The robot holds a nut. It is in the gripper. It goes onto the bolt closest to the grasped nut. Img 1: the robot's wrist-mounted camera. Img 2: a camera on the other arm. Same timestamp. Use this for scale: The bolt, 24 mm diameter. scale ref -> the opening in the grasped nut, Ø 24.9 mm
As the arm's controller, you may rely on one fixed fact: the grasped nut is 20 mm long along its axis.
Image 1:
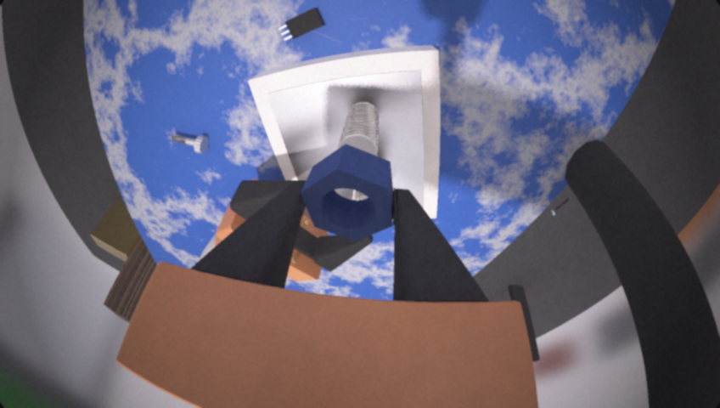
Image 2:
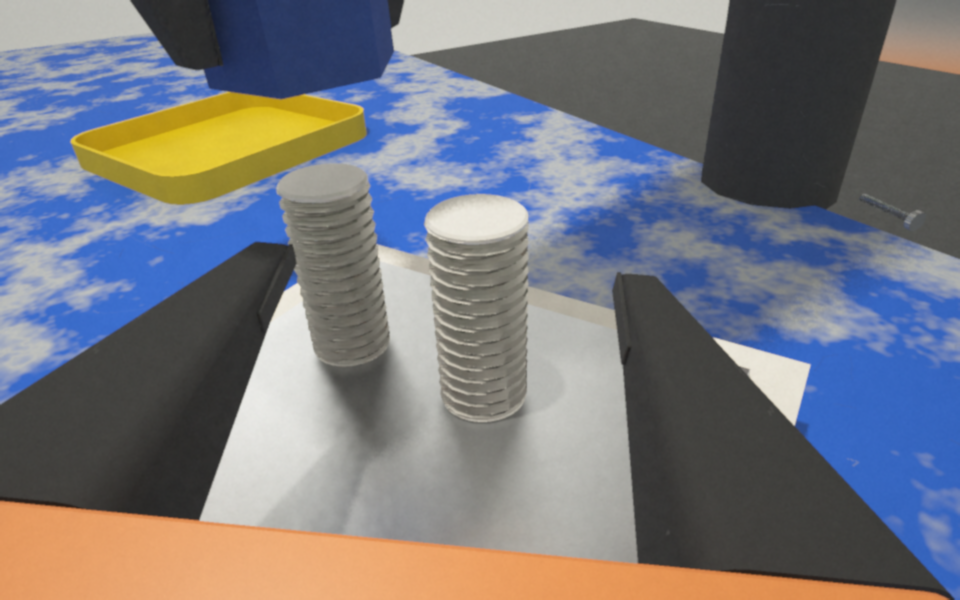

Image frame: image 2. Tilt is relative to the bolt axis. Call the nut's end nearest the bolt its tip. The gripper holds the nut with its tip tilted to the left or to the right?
The tip is tilted to the right.
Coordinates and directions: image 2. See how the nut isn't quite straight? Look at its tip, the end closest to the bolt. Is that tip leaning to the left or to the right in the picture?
Right
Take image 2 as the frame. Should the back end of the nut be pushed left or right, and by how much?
Right, 2°
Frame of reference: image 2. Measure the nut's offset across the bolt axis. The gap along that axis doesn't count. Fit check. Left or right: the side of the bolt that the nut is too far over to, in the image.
Right
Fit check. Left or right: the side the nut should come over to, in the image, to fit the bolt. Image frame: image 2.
Left
